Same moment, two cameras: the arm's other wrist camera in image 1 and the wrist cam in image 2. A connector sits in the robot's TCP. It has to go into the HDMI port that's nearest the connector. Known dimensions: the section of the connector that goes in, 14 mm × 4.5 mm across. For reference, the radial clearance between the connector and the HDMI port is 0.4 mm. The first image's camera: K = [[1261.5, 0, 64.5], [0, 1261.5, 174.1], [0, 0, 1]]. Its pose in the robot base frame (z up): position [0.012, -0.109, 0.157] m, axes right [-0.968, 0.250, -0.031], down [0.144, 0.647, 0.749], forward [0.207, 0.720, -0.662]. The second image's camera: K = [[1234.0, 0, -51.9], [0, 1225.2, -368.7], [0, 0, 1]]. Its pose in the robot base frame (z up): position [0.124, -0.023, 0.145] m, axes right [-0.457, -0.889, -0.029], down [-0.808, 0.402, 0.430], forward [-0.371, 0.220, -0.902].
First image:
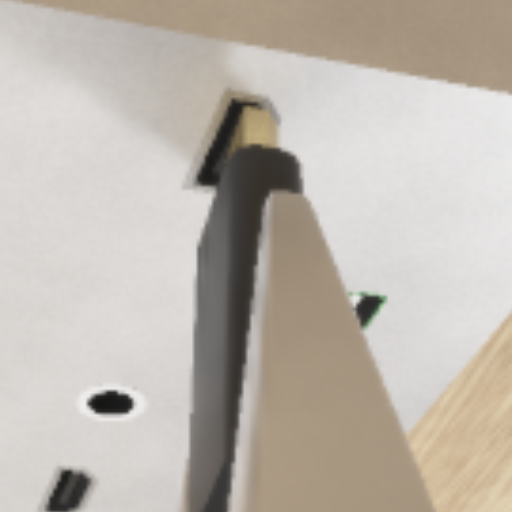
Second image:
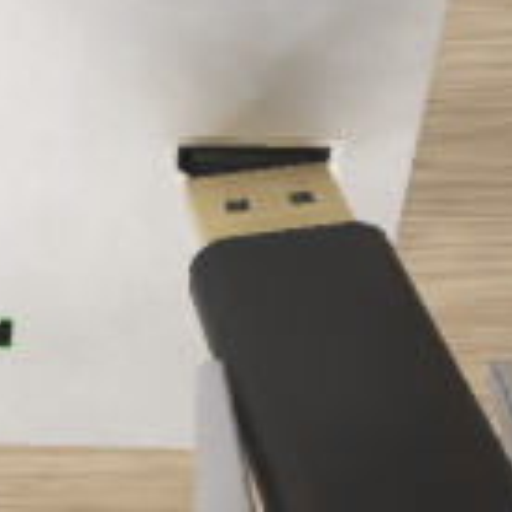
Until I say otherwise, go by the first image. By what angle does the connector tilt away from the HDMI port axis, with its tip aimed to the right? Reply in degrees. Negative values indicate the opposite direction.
3
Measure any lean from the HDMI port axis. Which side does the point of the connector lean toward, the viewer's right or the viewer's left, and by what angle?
The viewer's right, 3°
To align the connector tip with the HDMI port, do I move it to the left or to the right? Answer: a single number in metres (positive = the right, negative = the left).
-0.0015
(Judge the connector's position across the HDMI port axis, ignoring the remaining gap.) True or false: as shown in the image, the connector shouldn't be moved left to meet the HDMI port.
False
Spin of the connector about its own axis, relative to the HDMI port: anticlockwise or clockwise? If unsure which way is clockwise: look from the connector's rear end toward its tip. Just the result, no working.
Anticlockwise
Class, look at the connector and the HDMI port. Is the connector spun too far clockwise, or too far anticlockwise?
anticlockwise
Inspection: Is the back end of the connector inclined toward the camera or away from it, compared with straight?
The back end is inclined 9° toward the camera.
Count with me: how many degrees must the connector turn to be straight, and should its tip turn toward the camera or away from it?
9 degrees, toward the camera.
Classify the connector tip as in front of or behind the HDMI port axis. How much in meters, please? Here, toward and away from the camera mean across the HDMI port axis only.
Behind, 0.0005 m
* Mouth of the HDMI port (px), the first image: x=233, y=146
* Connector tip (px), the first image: x=247, y=156
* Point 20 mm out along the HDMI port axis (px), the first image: x=245, y=286
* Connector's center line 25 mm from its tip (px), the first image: x=248, y=313
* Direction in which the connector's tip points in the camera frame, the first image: [0.11, -0.64, 0.76]
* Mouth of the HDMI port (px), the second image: x=251, y=165
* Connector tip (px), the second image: x=253, y=186
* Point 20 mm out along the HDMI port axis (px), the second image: x=298, y=361
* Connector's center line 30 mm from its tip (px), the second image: x=386, y=486
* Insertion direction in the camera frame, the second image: [0.03, -0.43, 0.90]
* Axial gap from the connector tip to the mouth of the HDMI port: 0.0013 m
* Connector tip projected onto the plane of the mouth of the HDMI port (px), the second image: x=251, y=176
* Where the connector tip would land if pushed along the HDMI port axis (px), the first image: x=246, y=148
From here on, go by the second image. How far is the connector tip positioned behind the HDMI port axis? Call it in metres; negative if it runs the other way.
0.0015
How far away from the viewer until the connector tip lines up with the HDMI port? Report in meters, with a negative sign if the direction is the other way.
-0.0015
